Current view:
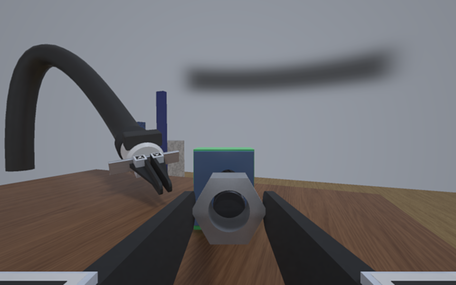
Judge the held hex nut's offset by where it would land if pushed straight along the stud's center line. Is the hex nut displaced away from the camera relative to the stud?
No
